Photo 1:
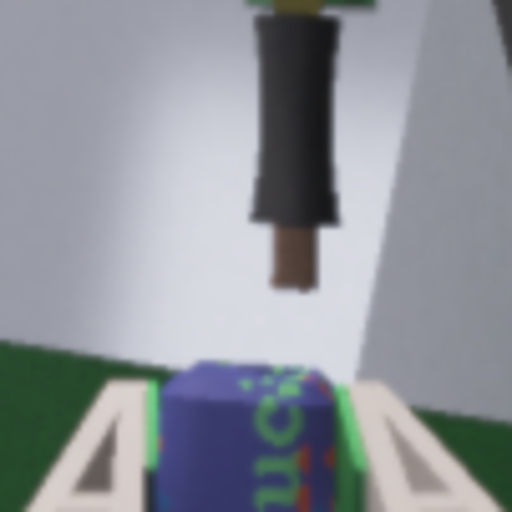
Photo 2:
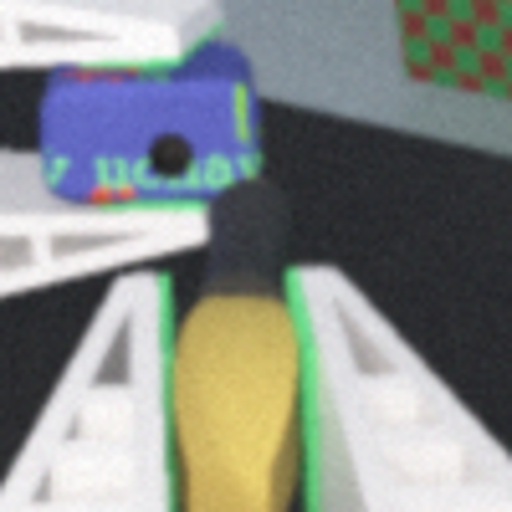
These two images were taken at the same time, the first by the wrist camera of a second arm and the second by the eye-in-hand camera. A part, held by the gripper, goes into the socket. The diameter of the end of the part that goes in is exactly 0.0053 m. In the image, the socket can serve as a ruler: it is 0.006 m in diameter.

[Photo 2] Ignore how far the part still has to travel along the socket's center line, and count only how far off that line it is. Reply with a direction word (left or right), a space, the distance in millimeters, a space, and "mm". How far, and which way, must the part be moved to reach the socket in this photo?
left 10.0 mm
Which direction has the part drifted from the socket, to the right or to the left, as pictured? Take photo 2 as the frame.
It has drifted to the right.
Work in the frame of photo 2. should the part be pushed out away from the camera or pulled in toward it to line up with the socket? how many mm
pulled in toward the camera, 2.4 mm
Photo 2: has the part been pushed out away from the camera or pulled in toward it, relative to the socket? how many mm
pushed out away from the camera, 2.4 mm
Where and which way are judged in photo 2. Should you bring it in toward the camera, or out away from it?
In toward the camera
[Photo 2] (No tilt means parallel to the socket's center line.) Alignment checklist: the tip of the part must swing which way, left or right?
left
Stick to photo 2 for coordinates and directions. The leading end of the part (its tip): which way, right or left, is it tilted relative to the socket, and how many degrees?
Right, 5.0°
